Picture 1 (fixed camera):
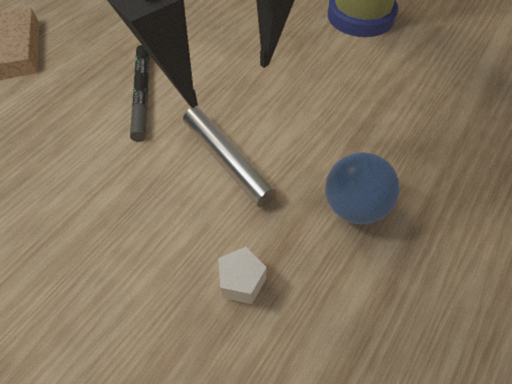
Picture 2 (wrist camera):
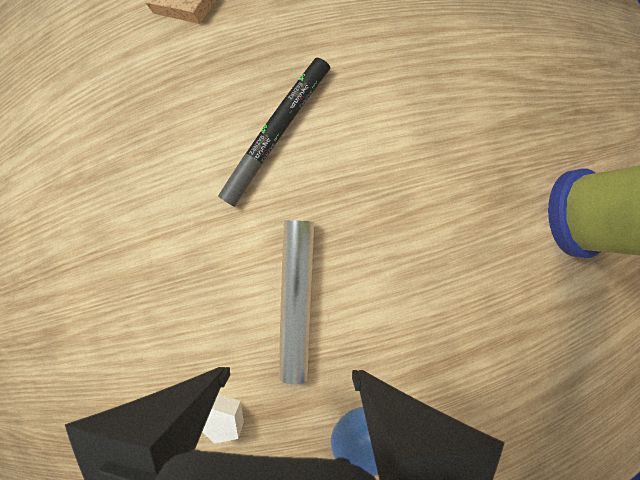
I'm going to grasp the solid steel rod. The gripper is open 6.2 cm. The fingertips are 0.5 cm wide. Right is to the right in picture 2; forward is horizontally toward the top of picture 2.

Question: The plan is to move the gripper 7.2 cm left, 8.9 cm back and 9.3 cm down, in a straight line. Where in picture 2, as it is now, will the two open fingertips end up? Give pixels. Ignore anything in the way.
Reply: [184, 412] and [252, 419]

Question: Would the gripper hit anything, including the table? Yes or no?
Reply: No
